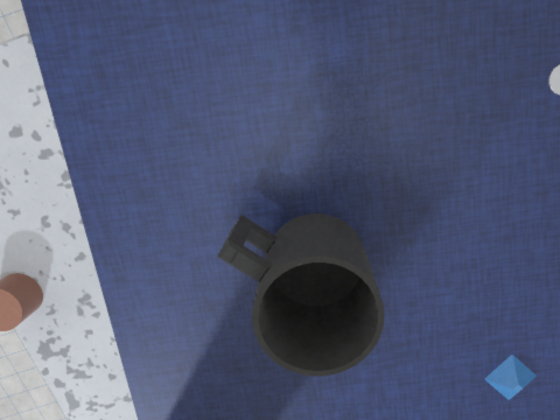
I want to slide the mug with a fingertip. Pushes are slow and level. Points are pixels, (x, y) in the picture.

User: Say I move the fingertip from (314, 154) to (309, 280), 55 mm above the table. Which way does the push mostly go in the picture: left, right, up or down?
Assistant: down

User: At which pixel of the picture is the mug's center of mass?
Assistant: (309, 277)

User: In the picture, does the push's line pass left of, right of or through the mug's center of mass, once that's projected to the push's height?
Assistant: Through it

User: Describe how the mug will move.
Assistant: It slides along with almost no turn.
